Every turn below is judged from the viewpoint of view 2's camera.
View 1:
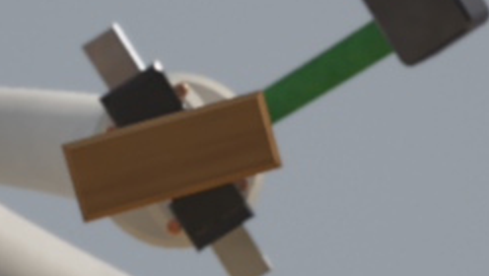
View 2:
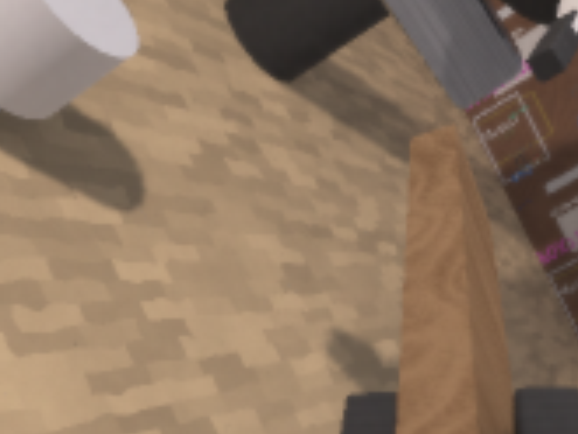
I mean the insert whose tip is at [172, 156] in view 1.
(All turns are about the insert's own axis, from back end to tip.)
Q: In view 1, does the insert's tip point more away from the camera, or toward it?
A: toward
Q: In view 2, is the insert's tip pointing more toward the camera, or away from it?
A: away
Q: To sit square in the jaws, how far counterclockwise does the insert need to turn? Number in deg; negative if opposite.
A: -17
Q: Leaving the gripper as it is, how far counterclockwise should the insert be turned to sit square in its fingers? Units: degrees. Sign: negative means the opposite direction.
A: -17
